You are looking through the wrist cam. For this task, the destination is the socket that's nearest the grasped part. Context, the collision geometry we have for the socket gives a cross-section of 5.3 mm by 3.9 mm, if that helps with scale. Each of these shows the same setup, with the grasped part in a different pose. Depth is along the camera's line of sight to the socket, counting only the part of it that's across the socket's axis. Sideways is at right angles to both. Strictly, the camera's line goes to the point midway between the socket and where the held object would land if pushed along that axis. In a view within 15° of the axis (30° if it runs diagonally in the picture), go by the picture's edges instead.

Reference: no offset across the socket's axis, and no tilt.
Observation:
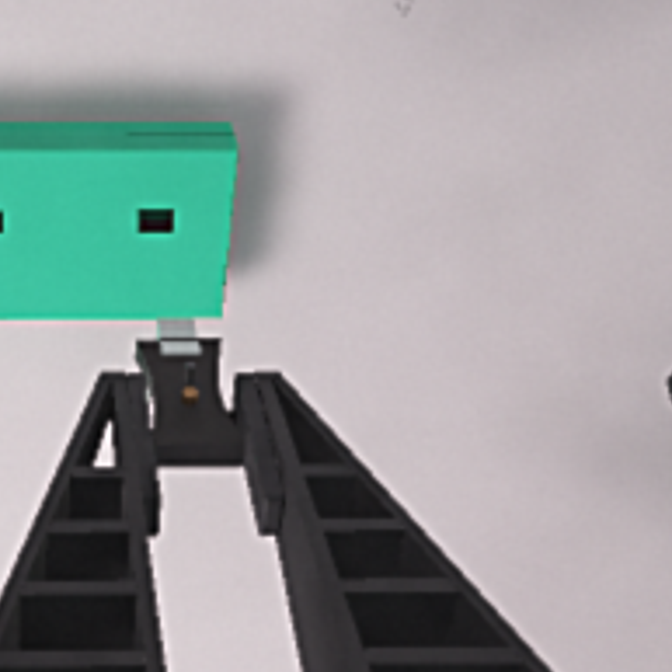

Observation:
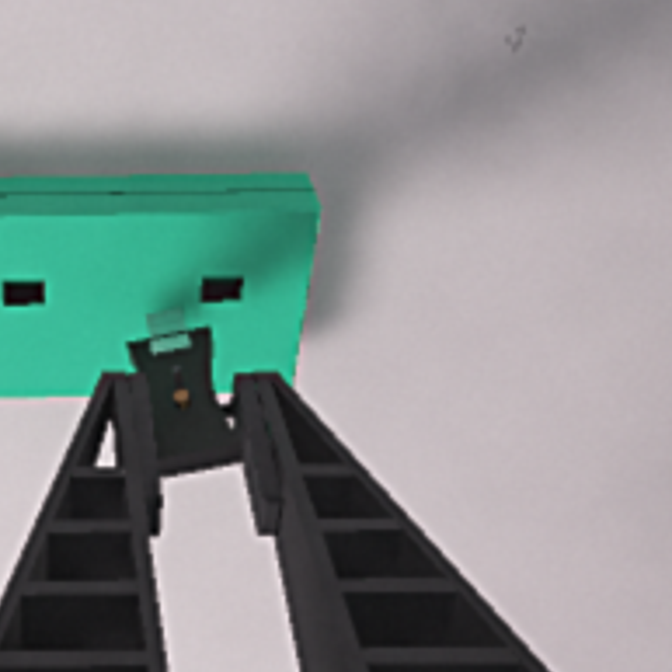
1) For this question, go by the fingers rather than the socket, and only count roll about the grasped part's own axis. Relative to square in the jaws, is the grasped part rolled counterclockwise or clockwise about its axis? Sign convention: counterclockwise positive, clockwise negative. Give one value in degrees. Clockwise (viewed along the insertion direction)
+12

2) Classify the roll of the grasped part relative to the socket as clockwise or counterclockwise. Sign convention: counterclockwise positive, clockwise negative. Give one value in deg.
+13

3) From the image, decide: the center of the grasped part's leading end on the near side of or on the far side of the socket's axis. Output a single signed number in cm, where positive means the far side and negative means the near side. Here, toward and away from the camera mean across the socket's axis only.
+0.2

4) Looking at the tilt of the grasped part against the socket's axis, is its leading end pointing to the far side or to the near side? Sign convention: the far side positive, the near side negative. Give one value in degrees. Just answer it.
-3

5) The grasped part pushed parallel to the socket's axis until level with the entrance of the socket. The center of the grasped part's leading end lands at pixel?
(164, 315)

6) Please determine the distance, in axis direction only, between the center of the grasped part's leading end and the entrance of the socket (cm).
0.1 cm

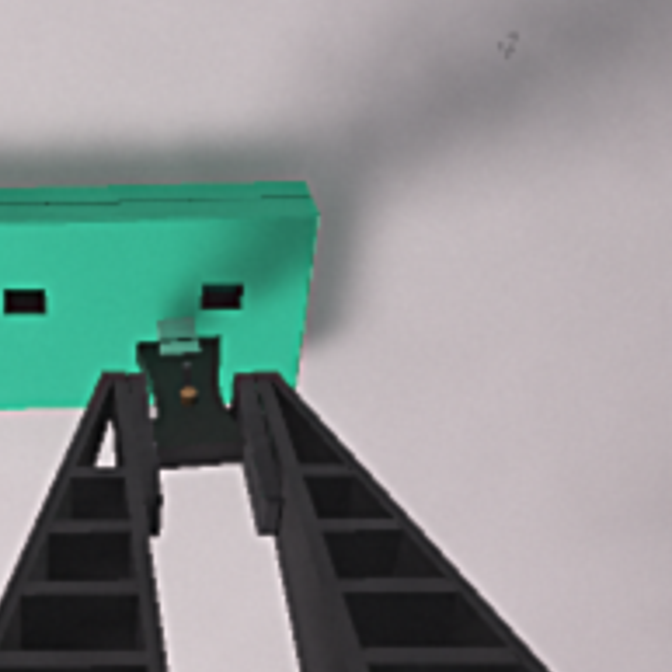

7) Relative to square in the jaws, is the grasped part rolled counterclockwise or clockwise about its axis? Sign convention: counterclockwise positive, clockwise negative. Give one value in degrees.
+6

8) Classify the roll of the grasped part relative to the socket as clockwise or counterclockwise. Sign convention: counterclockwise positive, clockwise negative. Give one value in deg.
+5

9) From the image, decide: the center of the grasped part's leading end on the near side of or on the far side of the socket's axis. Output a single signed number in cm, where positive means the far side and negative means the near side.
+0.2

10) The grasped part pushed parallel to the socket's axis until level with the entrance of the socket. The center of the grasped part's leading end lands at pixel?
(173, 323)

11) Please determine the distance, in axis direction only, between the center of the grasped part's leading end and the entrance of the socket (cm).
0.1 cm

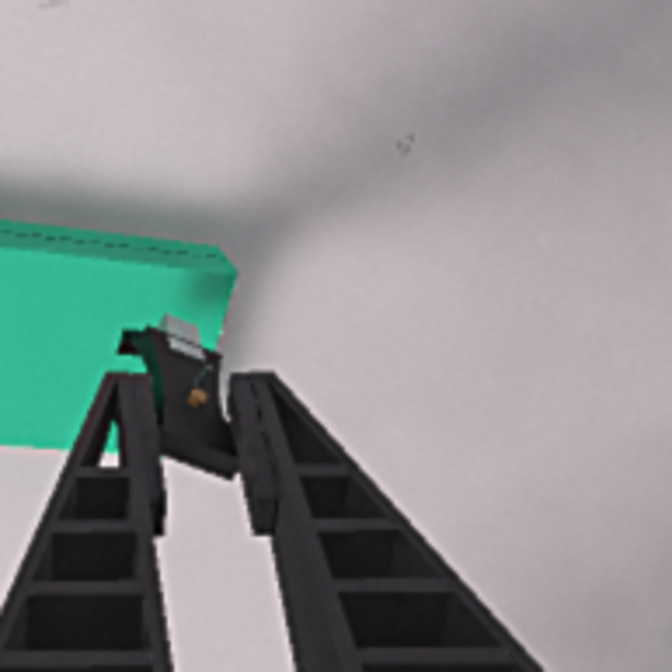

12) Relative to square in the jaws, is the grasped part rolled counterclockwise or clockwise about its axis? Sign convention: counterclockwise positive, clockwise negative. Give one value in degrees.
-25

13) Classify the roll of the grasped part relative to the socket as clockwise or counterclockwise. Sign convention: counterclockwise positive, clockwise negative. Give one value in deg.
-13

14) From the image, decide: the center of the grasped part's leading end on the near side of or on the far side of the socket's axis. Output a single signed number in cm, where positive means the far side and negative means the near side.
-0.2

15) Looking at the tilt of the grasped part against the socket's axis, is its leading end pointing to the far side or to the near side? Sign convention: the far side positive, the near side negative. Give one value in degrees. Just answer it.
0

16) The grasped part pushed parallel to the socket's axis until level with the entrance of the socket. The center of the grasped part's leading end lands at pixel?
(165, 313)

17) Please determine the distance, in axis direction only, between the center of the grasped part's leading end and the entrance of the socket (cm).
0.4 cm

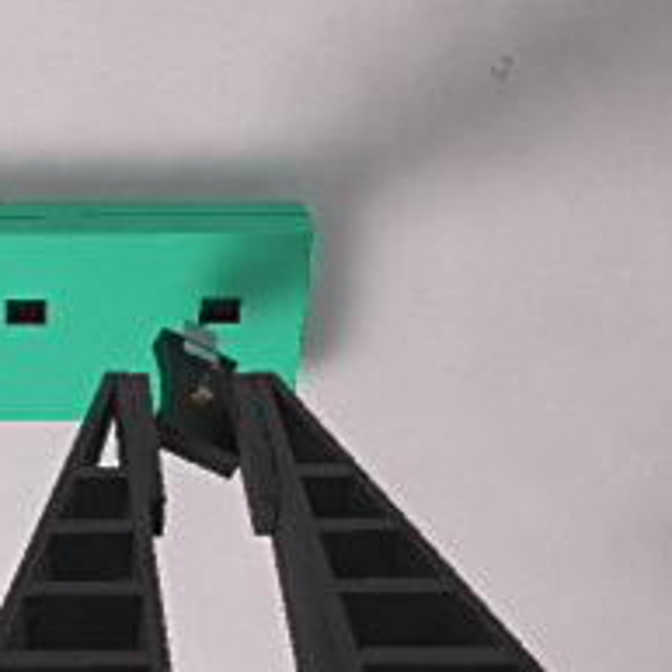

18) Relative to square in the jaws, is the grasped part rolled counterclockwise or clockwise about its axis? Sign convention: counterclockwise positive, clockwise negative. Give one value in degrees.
-25

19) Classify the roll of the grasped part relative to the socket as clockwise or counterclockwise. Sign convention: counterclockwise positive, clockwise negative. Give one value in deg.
-25

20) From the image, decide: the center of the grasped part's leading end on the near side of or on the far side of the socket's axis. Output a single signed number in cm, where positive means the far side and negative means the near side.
+0.1

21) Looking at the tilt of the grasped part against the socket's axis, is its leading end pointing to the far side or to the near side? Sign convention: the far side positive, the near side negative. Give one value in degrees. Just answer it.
+2

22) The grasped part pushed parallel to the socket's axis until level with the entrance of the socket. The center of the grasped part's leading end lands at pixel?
(192, 324)

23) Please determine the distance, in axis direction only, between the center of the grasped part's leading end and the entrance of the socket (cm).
0.3 cm

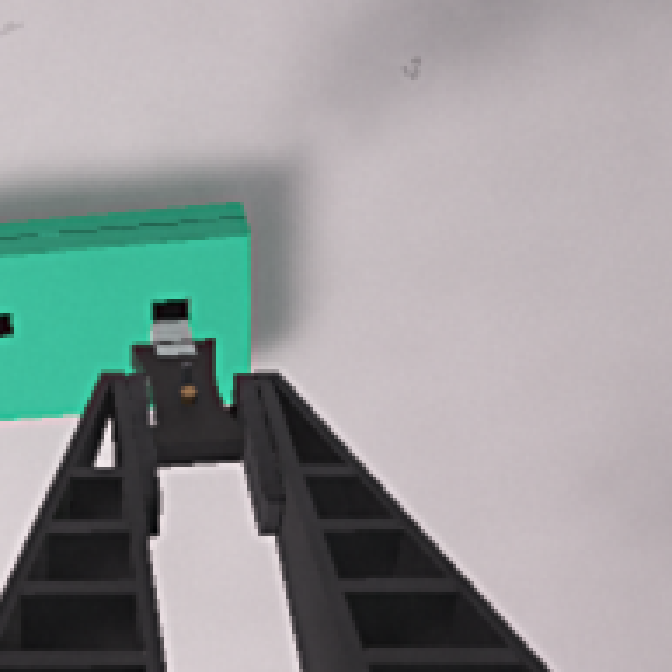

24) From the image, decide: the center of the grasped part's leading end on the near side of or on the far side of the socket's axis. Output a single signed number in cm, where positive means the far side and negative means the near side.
-0.7

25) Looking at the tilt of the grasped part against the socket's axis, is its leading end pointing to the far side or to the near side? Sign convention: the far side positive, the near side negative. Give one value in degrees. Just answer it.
+2

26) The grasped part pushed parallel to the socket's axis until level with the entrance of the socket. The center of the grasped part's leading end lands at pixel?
(158, 272)

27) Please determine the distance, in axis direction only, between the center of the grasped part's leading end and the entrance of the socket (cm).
1.5 cm

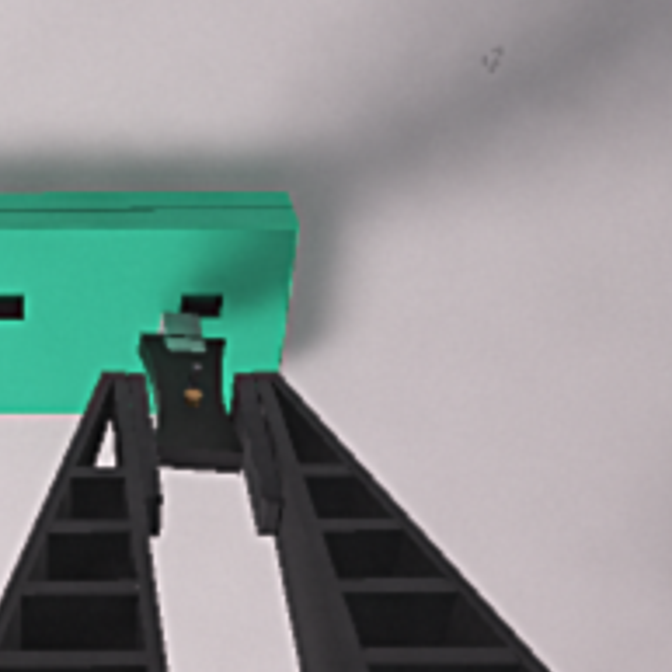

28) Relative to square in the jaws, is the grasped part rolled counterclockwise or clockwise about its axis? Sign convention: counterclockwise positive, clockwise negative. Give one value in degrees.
-6

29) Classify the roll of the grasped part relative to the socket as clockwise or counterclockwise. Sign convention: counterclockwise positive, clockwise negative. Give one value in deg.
-6

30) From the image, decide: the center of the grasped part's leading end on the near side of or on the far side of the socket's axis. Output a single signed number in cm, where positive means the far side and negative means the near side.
+0.2

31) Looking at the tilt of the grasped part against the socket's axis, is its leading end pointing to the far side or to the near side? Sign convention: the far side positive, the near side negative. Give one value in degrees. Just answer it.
-3

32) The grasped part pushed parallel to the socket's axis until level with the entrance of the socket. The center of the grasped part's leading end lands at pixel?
(178, 321)

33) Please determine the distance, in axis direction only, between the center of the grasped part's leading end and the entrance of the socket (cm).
0.0 cm

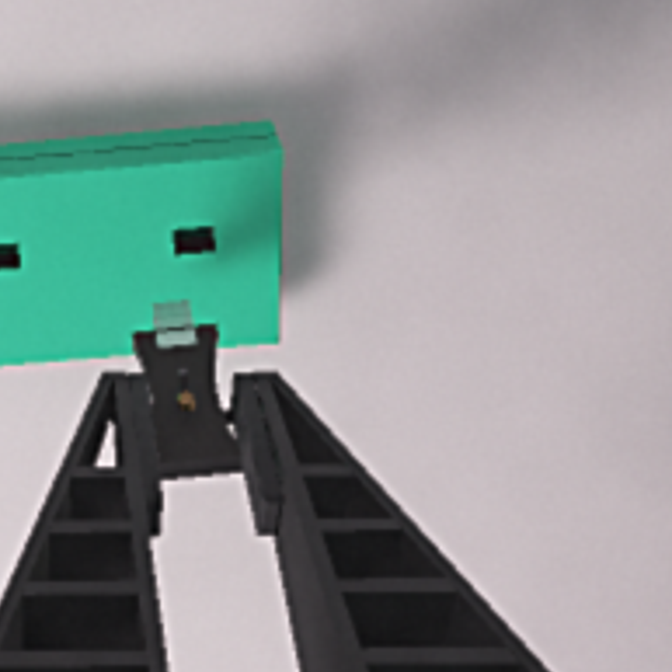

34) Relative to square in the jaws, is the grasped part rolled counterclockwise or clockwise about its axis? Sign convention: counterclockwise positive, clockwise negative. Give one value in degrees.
+7

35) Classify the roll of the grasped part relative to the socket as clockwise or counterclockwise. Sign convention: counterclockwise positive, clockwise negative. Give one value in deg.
+2

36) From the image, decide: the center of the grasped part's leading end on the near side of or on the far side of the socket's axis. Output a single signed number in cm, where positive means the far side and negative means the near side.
+0.6

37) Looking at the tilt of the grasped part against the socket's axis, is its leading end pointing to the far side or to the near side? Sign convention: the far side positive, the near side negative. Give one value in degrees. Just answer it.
-11

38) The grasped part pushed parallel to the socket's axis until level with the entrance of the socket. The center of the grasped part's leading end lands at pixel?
(166, 284)

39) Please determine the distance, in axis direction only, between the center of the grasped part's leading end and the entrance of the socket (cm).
0.6 cm
